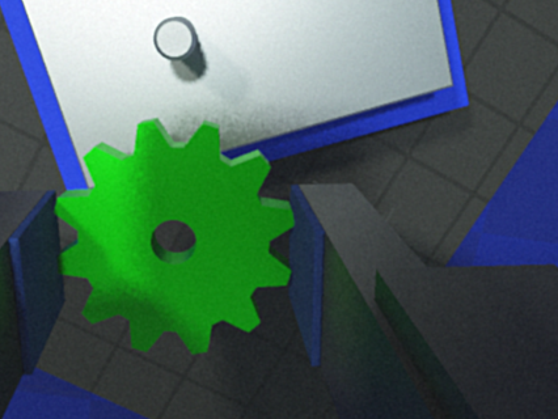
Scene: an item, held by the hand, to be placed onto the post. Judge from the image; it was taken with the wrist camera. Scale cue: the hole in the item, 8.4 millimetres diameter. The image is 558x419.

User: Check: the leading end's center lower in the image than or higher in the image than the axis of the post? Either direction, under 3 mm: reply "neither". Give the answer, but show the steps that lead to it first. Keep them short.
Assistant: Leading end at [176, 231], post at [174, 39]
Gap along the axis ≈ 3.1 mm
Pushed straight on, it lands at [177, 226]
Its miss has a component of 187.5 px down in the image
Scale that way ≈ 5.19 px/mm
Offset = 187.5 / 5.19 = 36.1 mm
Final answer: Lower
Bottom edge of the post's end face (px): [174, 56]
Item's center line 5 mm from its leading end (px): [174, 238]
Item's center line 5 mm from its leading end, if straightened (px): [175, 240]
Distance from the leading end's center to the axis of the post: 36.1 mm
